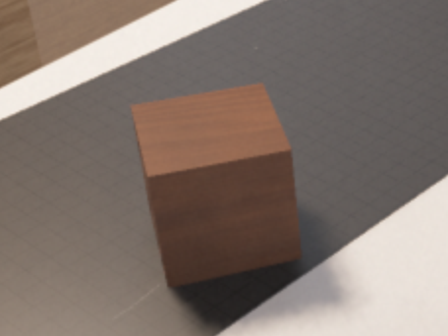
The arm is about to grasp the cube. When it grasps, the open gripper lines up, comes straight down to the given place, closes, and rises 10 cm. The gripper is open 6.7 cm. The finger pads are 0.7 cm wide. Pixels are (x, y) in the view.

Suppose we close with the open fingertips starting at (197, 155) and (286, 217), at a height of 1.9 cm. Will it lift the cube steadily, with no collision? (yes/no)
no
